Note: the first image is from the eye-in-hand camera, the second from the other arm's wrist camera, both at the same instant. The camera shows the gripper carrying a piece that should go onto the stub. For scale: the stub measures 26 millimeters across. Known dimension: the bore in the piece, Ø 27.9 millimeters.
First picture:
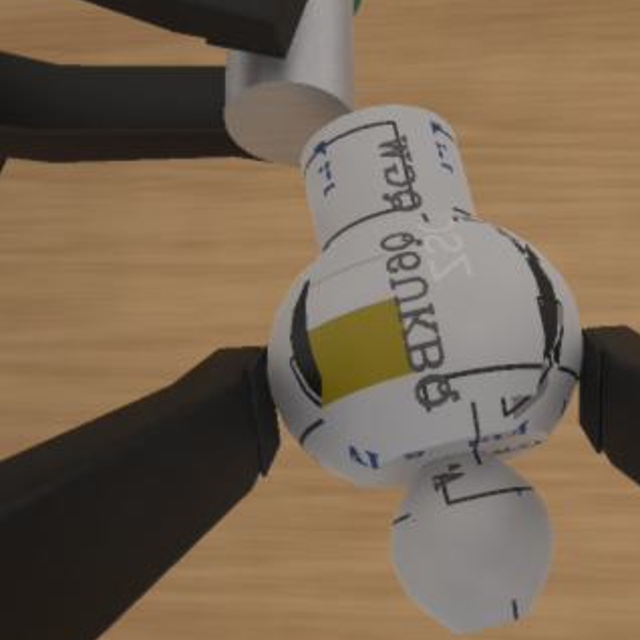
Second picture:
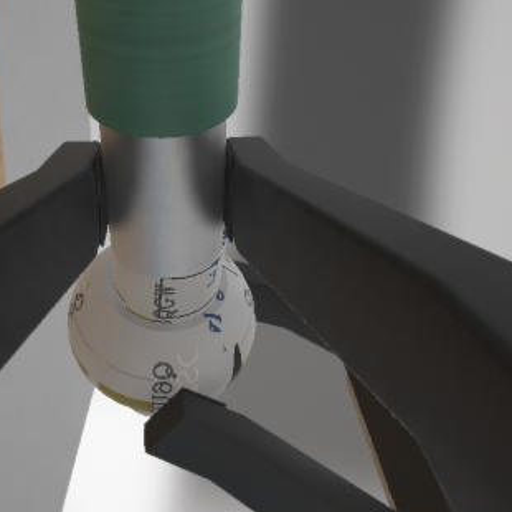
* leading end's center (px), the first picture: [378, 154]
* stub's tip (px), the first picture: [292, 126]
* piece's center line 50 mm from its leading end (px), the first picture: [436, 391]
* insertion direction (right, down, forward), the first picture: [-0.08, -0.95, 0.31]
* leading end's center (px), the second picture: [171, 222]
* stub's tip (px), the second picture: [166, 239]
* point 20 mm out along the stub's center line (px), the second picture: [168, 301]
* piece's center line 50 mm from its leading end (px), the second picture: [161, 329]
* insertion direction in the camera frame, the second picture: [0.01, -0.82, -0.57]
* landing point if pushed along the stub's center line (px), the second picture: [170, 195]
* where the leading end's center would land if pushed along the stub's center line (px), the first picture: [377, 117]
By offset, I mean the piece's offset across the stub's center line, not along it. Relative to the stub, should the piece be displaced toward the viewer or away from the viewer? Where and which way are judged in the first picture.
Away from the viewer
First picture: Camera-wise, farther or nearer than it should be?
Nearer
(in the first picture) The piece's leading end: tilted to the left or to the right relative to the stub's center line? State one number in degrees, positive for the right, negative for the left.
-10
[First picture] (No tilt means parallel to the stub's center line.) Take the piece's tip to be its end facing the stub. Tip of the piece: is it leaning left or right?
Left.
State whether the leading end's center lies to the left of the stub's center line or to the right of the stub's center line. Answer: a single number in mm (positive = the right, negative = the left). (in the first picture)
16.9
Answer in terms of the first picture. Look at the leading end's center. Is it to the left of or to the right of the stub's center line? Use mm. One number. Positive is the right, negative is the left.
16.9
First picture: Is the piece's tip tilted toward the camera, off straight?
Yes.
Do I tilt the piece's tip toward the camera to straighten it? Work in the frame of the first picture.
No.
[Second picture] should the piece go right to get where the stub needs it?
no
